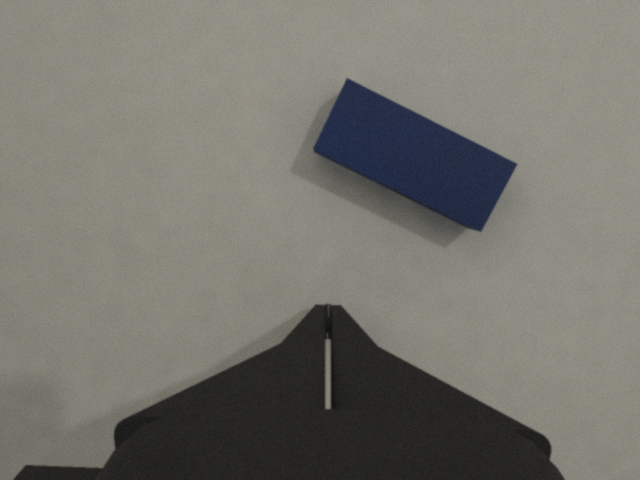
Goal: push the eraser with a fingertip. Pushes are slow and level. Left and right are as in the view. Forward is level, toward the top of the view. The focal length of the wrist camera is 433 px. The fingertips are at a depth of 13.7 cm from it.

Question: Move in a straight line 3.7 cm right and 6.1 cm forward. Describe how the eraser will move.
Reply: It slides, and turns counterclockwise by about 40° (seen from above).

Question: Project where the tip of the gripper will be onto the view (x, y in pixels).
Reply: (453, 112)

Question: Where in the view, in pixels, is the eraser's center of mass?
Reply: (411, 157)
